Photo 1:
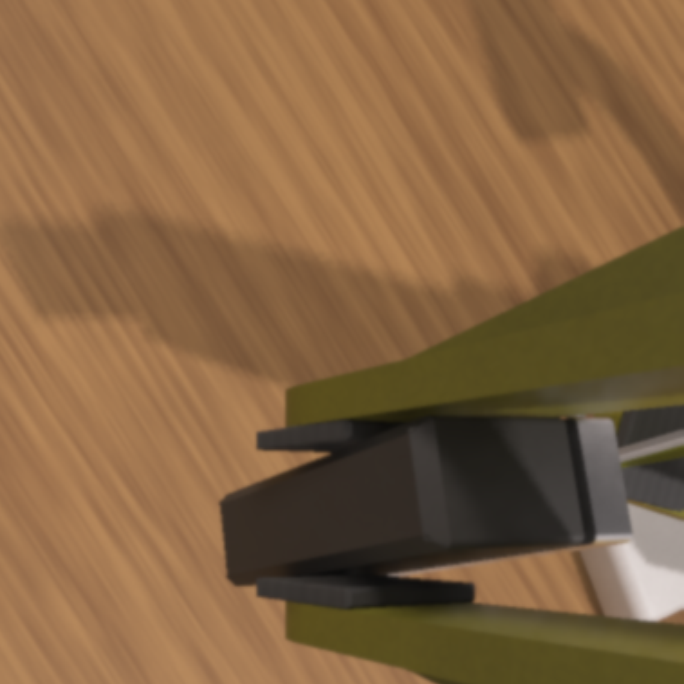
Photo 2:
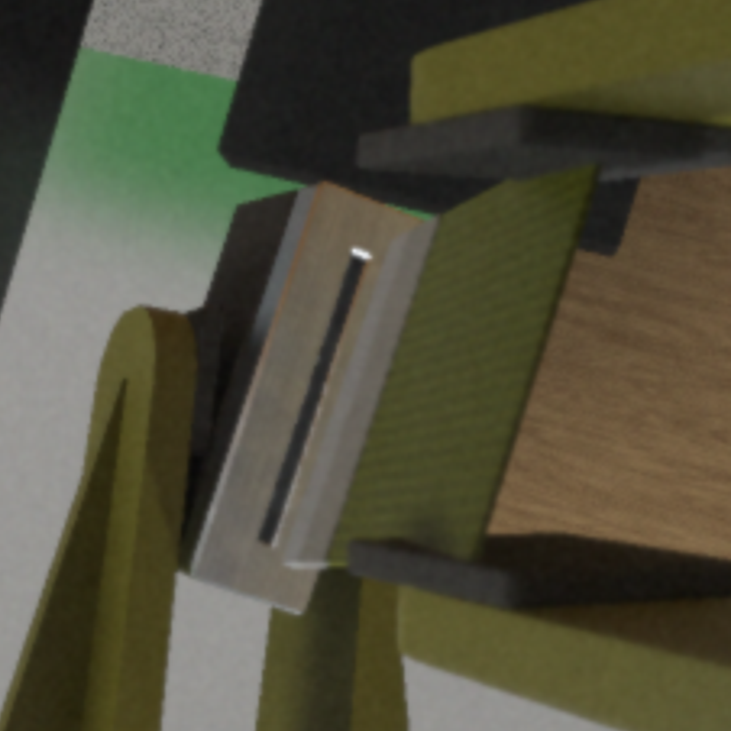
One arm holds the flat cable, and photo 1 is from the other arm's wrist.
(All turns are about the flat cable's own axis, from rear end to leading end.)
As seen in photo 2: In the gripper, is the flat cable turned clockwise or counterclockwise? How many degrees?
Clockwise, 21 degrees

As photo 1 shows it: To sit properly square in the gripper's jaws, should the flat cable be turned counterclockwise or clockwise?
Clockwise

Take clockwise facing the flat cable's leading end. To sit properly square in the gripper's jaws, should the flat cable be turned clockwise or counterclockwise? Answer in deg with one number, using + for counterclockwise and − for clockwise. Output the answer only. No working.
-21
